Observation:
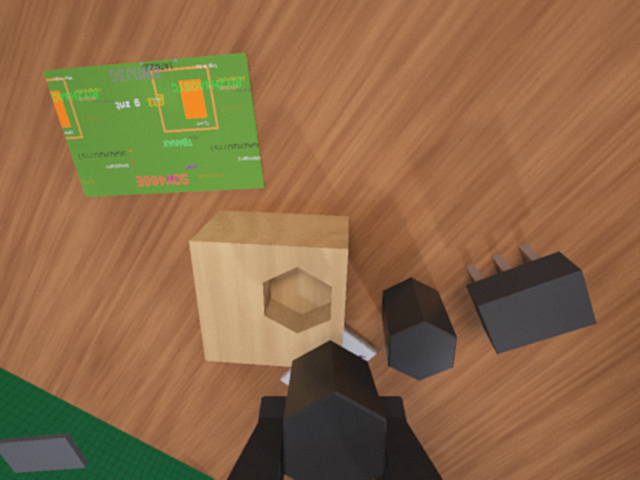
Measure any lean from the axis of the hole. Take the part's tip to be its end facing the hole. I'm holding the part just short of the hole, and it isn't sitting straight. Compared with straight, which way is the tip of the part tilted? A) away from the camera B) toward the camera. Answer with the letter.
A
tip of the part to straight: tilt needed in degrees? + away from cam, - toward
-18°
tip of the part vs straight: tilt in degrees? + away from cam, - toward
+18°
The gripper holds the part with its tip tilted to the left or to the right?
The tip is tilted to the left.
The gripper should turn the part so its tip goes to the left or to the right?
So the tip goes to the right.
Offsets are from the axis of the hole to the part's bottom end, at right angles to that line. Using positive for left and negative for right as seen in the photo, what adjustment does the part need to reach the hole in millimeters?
+16.5 mm
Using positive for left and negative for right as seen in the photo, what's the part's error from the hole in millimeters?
-16.5 mm
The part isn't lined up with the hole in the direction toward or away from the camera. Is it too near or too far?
Too far
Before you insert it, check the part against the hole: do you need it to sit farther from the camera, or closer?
Closer
